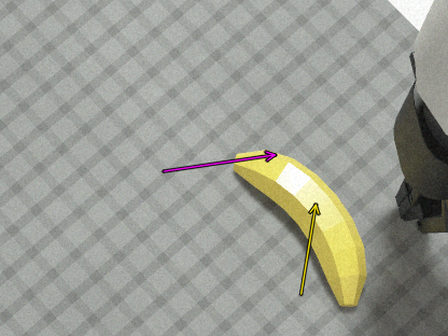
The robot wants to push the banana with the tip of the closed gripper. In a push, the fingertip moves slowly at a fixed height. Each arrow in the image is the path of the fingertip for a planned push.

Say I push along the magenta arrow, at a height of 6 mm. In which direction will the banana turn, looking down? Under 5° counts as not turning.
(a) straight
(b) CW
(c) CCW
b
